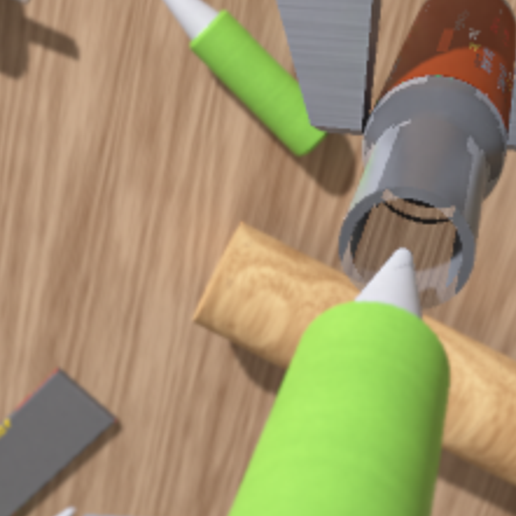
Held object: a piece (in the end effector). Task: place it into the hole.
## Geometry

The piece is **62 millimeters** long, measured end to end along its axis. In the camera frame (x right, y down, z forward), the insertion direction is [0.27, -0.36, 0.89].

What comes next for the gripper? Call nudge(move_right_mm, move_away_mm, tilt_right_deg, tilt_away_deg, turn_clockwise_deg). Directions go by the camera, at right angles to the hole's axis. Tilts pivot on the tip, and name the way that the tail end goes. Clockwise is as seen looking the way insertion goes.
nudge(0.0, 0.1, 0, 0, 0)
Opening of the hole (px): (405, 250)
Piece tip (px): (403, 257)
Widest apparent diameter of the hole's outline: 113 px
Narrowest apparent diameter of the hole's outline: 100 px
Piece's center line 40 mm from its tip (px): (339, 488)
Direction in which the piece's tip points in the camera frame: [0.27, -0.36, 0.89]
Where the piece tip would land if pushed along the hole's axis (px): (405, 249)
